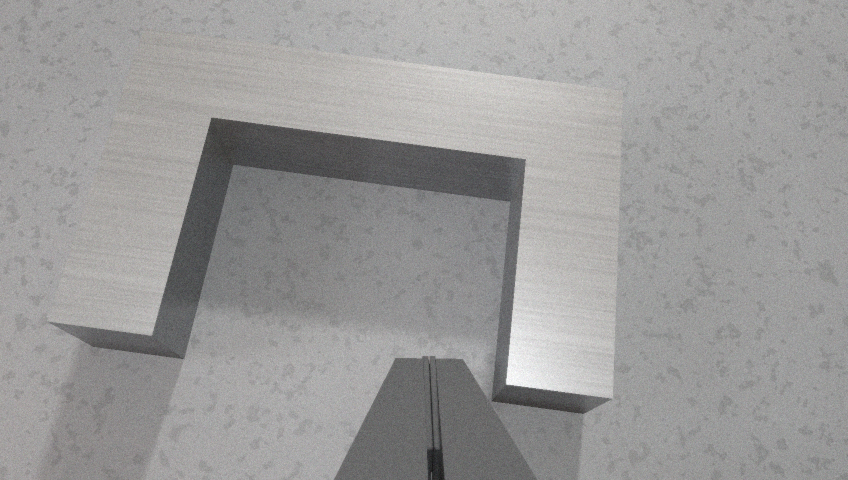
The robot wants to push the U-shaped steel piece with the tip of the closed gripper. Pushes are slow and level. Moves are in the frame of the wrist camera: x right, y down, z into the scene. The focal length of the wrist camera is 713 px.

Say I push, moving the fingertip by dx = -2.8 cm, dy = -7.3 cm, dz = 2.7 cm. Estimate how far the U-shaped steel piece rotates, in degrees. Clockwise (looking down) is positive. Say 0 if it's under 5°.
0

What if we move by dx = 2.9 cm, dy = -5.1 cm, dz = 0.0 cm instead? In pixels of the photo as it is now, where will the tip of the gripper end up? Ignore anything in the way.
(561, 141)

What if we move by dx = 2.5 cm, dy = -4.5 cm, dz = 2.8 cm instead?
(525, 180)

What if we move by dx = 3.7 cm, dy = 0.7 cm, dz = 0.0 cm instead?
(594, 404)
